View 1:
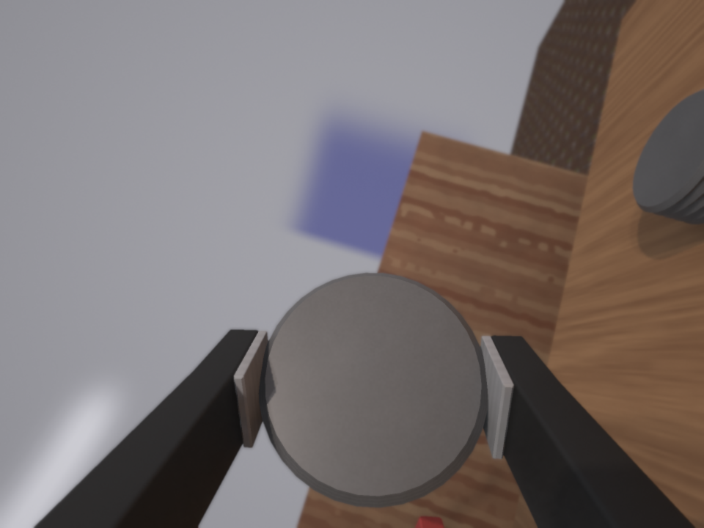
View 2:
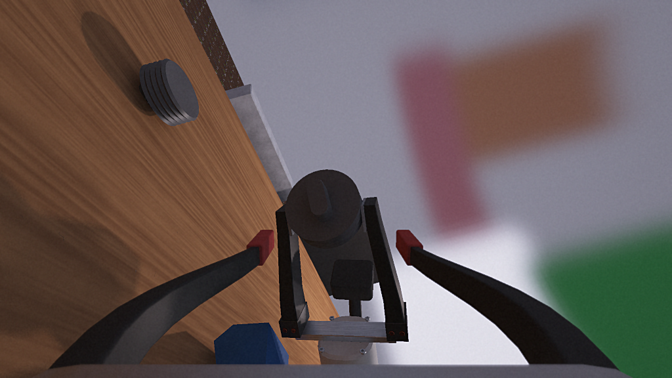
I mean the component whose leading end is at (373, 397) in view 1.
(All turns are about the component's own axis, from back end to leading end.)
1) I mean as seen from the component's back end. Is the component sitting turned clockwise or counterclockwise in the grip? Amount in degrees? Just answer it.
15° clockwise
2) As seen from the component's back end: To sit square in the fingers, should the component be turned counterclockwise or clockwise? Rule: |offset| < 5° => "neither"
counterclockwise
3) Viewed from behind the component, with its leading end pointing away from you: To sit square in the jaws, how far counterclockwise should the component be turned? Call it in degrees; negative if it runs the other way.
15
